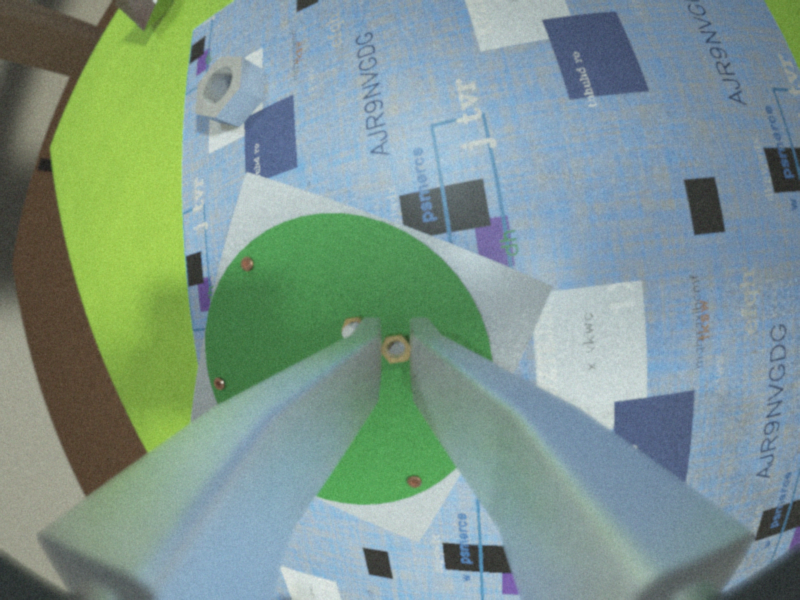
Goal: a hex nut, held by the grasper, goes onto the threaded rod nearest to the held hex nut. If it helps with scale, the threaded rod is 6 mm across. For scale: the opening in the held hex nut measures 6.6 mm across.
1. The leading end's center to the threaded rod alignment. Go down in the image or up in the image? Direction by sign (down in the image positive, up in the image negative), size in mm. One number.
4.1
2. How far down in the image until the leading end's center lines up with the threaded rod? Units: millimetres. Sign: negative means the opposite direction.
4.1
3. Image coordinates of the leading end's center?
(395,345)
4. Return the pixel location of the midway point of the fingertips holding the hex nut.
(395,347)
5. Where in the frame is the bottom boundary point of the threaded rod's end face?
(395,361)
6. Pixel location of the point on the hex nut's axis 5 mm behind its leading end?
(395,349)
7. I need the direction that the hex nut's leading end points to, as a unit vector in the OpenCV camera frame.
[0.00, -0.14, 0.99]
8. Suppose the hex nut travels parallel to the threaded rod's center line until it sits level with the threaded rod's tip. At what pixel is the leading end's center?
(397,343)
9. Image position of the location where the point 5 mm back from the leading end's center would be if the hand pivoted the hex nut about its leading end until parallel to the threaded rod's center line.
(392,349)
